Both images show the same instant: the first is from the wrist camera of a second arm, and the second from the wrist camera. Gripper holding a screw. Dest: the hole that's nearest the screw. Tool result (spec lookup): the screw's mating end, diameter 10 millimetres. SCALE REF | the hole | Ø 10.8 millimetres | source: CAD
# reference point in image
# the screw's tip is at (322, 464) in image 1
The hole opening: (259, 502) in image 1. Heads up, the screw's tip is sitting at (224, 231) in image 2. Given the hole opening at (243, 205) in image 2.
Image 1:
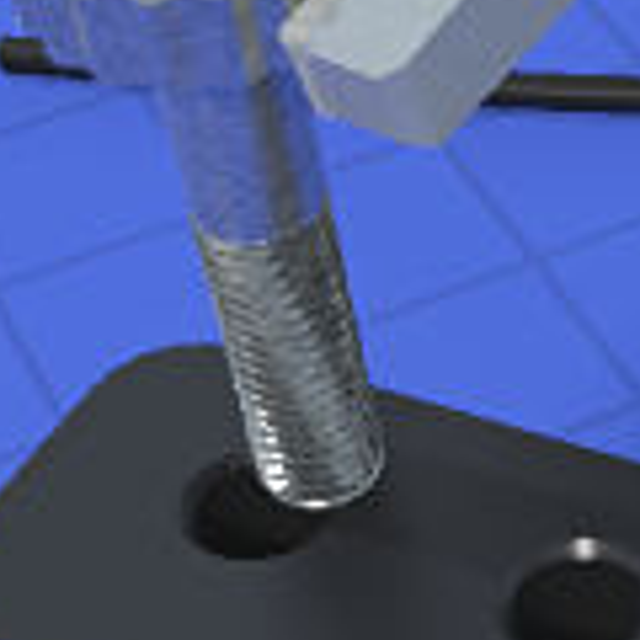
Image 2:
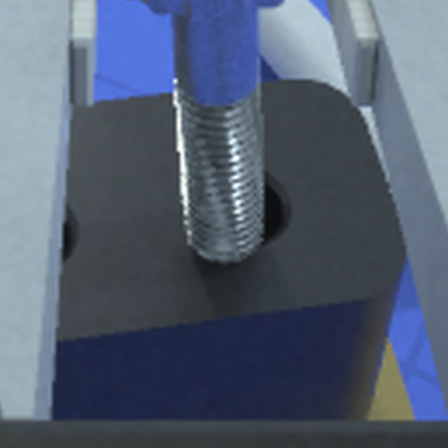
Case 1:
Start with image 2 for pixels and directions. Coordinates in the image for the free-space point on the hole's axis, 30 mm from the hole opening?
(256, 54)
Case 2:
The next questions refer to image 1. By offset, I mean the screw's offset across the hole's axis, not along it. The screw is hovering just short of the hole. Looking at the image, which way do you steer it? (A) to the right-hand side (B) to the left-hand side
B
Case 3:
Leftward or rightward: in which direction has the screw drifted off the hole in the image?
Rightward
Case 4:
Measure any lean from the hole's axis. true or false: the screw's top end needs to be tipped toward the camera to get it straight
false
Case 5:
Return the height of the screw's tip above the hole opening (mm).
1.5
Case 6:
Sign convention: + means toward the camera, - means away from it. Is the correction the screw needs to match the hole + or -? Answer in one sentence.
The correction is +.
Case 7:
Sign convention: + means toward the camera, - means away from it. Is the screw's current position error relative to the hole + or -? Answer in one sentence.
The error is -.
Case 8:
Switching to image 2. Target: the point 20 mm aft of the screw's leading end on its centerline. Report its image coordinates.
(219, 125)
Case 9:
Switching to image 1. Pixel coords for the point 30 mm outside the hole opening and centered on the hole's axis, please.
(177, 198)
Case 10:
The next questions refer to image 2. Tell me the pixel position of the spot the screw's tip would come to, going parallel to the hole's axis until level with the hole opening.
(224, 238)
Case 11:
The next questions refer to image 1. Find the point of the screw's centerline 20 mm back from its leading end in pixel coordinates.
(278, 284)
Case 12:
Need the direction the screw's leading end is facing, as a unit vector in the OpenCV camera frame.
[-0.02, 0.60, 0.80]
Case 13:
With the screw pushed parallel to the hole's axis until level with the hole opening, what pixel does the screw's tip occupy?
(325, 477)
